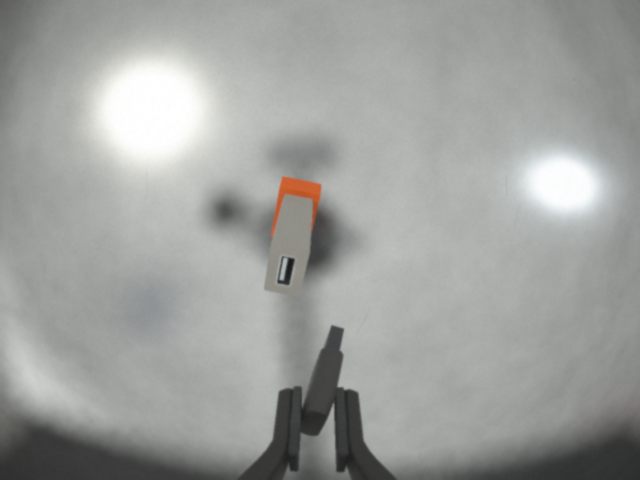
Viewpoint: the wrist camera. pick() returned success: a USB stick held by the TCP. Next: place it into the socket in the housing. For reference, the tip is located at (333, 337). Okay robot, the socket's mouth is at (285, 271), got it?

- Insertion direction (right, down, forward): [0.02, -0.50, 0.87]
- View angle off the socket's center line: 36°
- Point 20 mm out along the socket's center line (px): (279, 309)
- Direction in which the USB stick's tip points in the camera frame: [0.21, -0.49, 0.85]
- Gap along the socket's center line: 16.9 mm
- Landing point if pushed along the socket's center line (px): (332, 305)
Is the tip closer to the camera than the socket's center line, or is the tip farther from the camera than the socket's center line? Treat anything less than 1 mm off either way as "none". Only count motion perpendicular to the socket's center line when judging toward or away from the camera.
Farther
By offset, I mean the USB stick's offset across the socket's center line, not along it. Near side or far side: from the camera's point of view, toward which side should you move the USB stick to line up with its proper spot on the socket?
Near side
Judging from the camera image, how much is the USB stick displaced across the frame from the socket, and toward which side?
17.7 mm toward the right
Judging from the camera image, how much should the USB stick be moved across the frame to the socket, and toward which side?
17.7 mm toward the left
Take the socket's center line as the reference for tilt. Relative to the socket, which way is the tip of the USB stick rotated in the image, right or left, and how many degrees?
Right, 11 degrees
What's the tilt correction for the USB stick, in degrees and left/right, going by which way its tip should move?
11° left
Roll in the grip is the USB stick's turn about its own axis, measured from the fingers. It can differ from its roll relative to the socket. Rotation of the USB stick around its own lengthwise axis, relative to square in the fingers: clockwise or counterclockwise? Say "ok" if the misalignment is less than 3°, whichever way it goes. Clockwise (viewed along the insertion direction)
Clockwise
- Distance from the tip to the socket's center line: 23.0 mm
